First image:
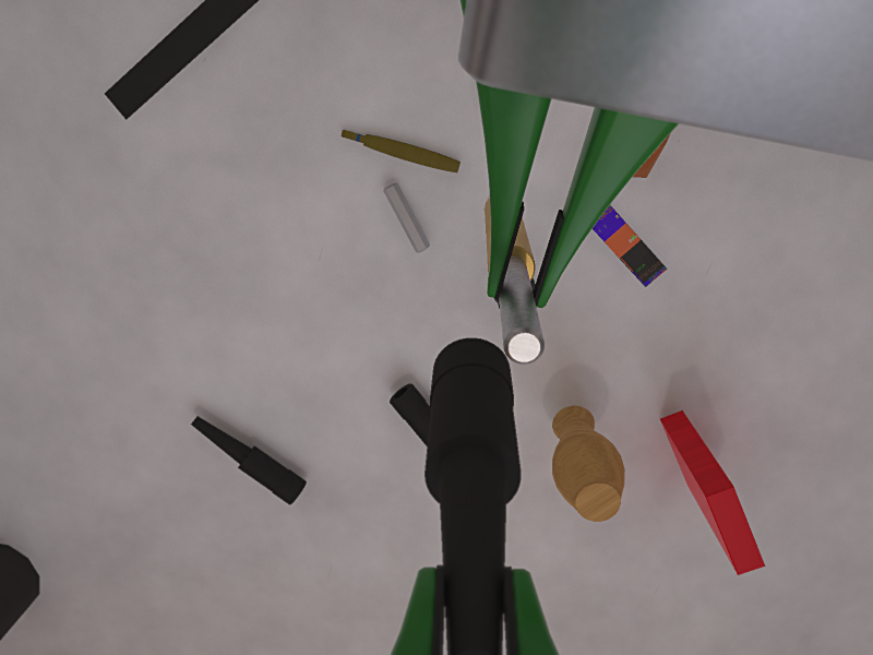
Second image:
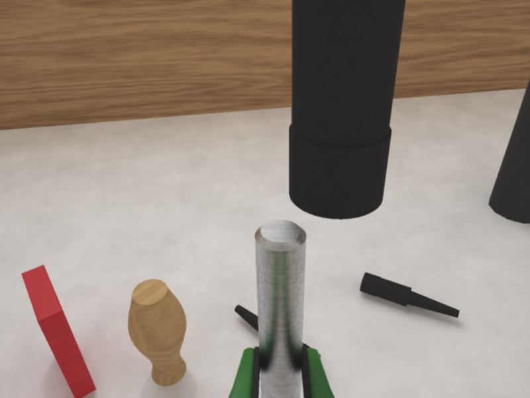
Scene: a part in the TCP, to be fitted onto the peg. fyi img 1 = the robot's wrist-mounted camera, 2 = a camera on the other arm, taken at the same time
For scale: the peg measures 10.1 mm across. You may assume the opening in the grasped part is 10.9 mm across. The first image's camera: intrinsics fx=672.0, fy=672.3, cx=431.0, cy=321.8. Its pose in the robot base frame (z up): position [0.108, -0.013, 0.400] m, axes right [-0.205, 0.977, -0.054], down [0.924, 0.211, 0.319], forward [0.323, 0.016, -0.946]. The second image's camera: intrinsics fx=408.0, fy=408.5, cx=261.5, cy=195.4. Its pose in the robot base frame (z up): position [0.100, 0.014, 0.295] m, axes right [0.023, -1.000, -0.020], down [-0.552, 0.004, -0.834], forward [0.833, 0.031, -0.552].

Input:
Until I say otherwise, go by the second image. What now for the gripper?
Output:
Shift the part 11 mm left and 9 mm to the near side. Then slide it straight on.

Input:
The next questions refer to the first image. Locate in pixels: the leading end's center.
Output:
(471,372)

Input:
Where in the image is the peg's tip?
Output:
(524,347)

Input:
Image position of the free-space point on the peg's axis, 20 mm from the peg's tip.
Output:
(530,385)

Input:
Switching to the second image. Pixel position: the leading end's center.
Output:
(335,194)

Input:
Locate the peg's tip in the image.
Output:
(280,230)

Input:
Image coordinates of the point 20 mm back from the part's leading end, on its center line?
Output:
(341,99)

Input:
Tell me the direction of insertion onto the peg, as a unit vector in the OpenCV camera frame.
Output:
[0.02, 0.87, 0.50]

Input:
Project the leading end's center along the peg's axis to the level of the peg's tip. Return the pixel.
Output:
(334,208)

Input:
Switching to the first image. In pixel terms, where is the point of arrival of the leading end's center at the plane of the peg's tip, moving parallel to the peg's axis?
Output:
(471,366)

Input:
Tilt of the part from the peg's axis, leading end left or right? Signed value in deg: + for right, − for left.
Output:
-1
